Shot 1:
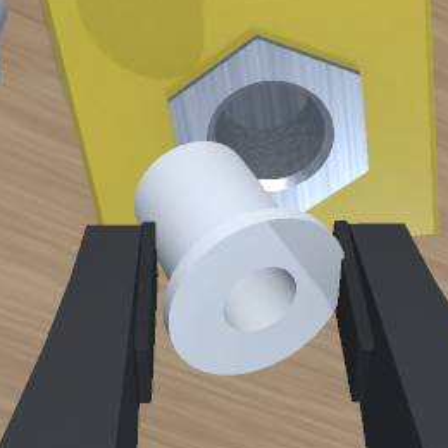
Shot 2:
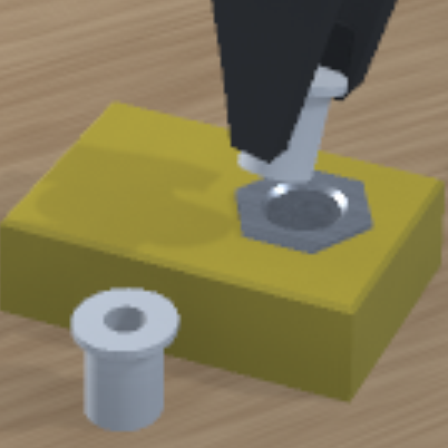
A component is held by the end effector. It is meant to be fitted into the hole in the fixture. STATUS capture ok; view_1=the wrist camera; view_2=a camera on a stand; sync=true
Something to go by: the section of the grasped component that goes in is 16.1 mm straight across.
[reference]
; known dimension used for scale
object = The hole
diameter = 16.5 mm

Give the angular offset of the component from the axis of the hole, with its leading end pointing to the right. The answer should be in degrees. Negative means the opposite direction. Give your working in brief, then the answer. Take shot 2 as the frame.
Leading end at [274, 169]
10 mm back along its center line: [285, 124]
If it were straight, that would be at [276, 128]
The difference has a component of 9.6 px to the right
At about 4.74 px/mm, that's 9.6 / 4.74 = 2.0 mm
Its tail end leans asin(2.0 / 10) = 12° that way, so its leading end points to the left
Answer: -12
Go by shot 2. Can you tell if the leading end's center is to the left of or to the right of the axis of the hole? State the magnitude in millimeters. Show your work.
Leading end at [274, 169], hole at [303, 205]
Gap along the axis ≈ 15.5 mm
Pushed straight in, it lands at [273, 231]
Its miss has a component of 29.9 px to the left
Scale that way ≈ 4.65 px/mm
Offset = 29.9 / 4.65 = 6.4 mm
Answer: 6.4 mm left
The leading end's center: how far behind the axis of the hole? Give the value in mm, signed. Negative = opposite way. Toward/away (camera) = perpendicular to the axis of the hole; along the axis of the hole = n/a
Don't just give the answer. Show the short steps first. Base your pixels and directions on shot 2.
Shot 2: leading end at [274, 169], hole at [303, 205]
Shot 1: leading end at [191, 194], hole at [270, 137]
Let g be the gap along the axis, d the offset away from shot 2's camera, and s the offset to the right in shot 2
s ≈ -6.4 mm
In shot 2 it looks 7.5 mm out along the axis: 0.83 g + 0.55 d = 7.5
In shot 1 it looks -11.4 mm across the axis (right is positive): 0.93 d + 0.36 s = -11.4
Solving: g = 15.5 mm, d = -9.8 mm
Answer: -9.8
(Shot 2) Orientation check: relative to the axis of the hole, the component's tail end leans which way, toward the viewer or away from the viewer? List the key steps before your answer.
If it were straight, the component would be seen about 57° from end-on
It's seen about 75° from end-on
Its tail end leans 75 - 57 = 18° away from the viewer, so its leading end points toward the viewer
Answer: Away
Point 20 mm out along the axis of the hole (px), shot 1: [283, 216]
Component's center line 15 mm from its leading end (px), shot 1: [236, 263]
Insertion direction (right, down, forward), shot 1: [0.00, -0.45, 0.89]
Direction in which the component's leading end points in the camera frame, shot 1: [-0.35, -0.44, 0.83]
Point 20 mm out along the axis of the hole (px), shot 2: [306, 126]
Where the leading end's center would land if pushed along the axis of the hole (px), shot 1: [191, 135]
